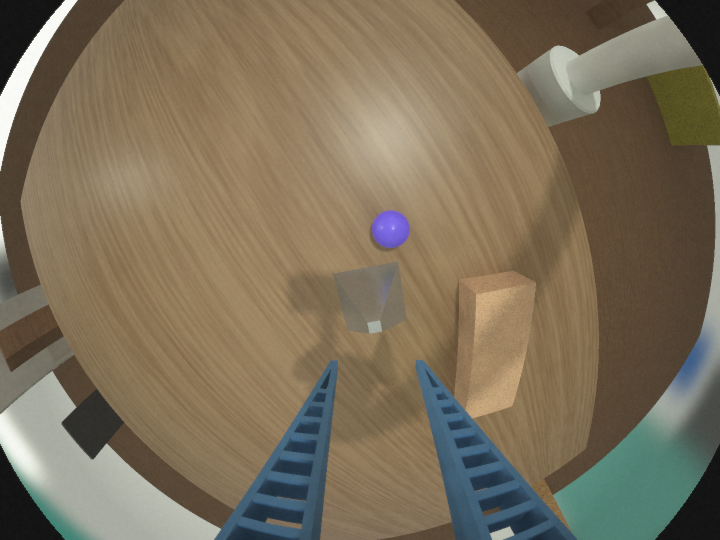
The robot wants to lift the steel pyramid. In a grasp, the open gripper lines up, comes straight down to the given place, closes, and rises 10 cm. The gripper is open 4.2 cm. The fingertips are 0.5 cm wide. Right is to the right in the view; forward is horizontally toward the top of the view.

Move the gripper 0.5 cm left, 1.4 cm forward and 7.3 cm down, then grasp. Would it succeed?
No

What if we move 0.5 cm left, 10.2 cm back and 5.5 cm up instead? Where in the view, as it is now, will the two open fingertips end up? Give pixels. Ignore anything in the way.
[332, 522] and [397, 522]

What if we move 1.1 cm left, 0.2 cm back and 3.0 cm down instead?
[325, 338] and [390, 339]
